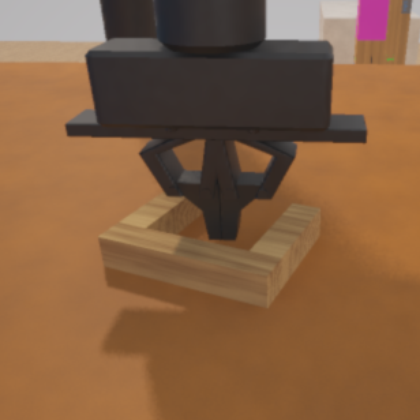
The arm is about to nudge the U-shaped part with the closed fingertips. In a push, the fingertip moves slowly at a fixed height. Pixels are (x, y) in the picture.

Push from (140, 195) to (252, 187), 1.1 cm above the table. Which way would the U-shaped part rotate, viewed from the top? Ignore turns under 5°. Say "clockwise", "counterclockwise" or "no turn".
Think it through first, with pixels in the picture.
In the picture, it goes mostly right.
The center of mass is at (208, 243). Projected to the push's height, it's at (207, 237).
The push's line passes above the center of mass.
Pushing right, above the center of mass, turns it clockwise.
Answer: clockwise
